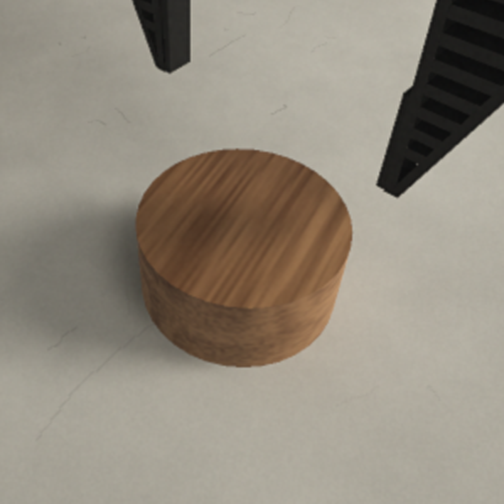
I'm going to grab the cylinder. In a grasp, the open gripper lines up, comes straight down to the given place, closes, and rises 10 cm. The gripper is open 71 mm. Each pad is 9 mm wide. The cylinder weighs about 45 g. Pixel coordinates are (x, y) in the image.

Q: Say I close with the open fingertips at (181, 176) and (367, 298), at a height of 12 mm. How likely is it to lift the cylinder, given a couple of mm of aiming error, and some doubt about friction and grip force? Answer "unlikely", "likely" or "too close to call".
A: likely
